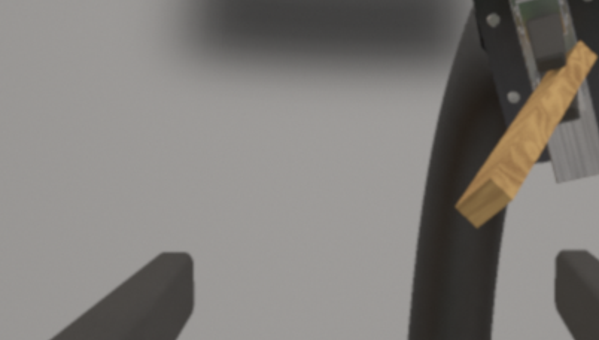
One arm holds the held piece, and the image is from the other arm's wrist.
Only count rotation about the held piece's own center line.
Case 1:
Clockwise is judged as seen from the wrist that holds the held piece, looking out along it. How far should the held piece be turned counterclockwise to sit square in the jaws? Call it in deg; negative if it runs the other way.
31
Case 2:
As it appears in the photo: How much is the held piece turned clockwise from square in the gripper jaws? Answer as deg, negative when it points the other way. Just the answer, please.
-31
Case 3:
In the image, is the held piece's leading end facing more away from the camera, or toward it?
Toward
